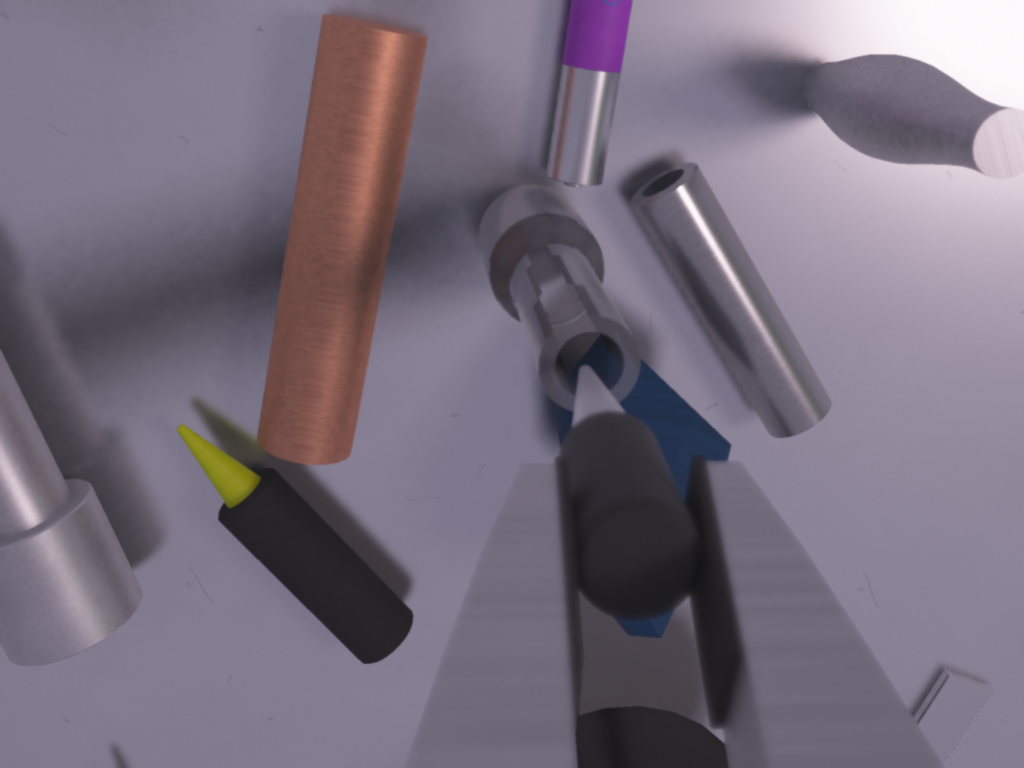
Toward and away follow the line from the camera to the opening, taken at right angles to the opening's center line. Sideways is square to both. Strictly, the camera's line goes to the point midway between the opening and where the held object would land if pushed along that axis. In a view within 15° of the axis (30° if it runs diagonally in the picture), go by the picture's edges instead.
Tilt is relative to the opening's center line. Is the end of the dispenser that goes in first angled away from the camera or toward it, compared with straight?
away
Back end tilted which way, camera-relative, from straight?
Toward the camera.
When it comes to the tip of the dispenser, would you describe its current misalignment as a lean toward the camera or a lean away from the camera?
Away
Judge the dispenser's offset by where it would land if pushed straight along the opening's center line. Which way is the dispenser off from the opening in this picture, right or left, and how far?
Left, 1.1 mm
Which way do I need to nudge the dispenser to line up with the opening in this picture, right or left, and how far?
Right, 1.1 mm
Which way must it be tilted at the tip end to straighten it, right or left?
left
